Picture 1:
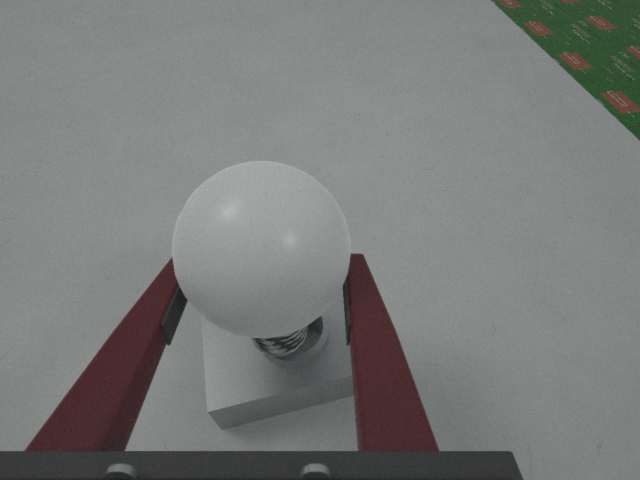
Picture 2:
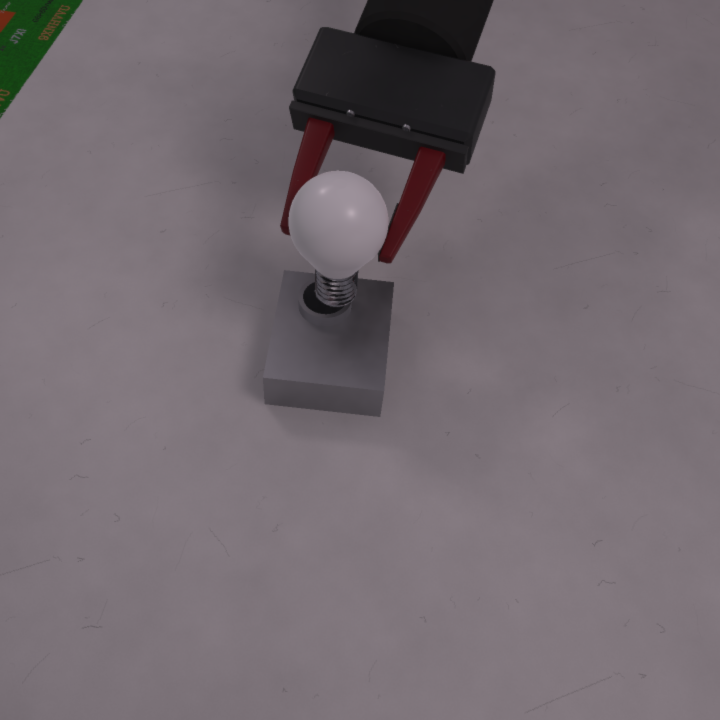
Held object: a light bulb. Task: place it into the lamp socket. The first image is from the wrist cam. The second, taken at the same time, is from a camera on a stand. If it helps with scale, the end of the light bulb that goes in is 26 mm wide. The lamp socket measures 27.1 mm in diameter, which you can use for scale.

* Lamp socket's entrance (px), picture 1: (292, 325)
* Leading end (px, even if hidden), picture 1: (279, 329)
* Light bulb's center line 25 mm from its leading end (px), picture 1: (273, 301)
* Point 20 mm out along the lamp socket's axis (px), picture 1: (289, 303)
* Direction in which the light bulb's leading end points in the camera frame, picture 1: [0.00, 0.61, 0.79]
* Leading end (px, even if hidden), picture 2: (335, 292)
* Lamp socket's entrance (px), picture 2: (325, 296)
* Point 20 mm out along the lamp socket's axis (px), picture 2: (325, 275)
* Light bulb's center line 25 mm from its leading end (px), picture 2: (337, 263)
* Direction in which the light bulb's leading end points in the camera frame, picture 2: [-0.05, 0.60, 0.80]
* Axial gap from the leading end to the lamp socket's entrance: 3.3 mm
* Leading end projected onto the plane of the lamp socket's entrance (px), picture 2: (335, 295)
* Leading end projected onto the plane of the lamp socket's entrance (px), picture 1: (279, 332)

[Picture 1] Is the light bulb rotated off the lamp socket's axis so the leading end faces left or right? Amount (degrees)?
0.7 deg left

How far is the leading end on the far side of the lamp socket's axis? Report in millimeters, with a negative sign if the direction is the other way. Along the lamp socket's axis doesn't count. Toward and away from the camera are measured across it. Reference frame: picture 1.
-2.1

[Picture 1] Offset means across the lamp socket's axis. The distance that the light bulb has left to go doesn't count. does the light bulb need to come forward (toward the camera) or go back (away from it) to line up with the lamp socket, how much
back, 2.1 mm

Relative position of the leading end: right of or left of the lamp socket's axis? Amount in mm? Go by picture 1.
6.2 mm left

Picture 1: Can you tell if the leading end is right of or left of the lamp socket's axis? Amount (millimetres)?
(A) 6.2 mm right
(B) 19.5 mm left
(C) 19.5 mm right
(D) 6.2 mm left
D

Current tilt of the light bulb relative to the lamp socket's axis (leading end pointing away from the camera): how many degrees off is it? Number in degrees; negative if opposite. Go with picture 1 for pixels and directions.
1.3

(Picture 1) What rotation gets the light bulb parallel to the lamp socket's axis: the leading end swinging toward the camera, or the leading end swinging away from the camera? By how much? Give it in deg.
1.3 deg toward

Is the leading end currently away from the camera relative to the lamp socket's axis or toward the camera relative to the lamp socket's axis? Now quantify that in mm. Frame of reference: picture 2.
1.4 mm away

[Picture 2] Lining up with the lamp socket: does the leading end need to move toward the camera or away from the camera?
Toward

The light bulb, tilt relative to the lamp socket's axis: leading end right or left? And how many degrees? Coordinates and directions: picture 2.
0.6 deg right
